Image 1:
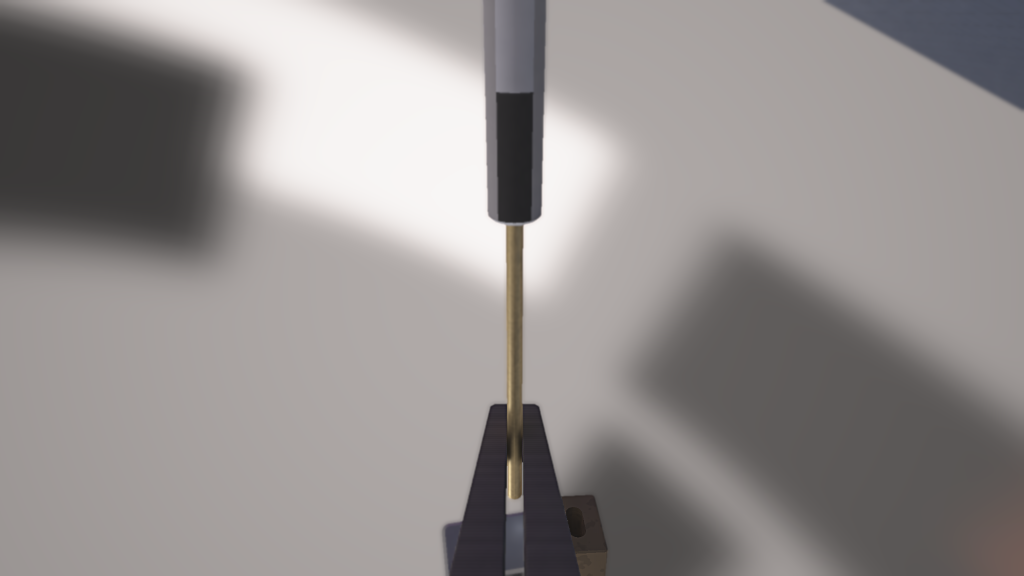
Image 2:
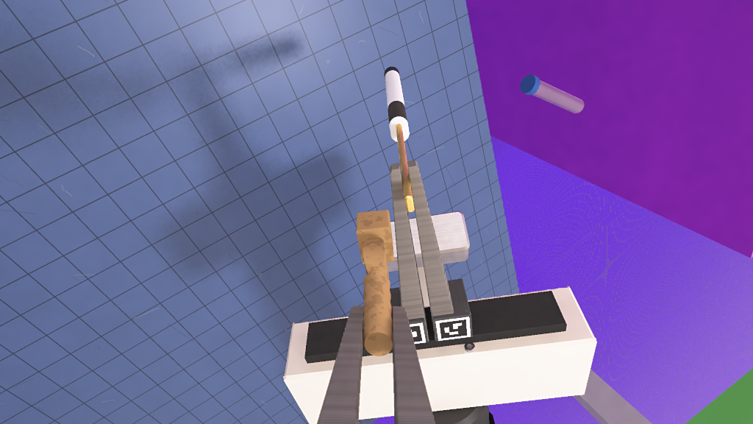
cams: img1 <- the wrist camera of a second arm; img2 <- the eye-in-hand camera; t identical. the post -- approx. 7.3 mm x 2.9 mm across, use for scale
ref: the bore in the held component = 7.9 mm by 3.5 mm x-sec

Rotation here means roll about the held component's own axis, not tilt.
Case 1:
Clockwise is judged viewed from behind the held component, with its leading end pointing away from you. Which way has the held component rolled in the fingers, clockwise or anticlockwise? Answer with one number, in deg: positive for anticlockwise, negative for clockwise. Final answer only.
+7
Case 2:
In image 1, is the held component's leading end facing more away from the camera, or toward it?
toward
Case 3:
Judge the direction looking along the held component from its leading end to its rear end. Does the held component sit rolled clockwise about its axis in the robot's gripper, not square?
yes
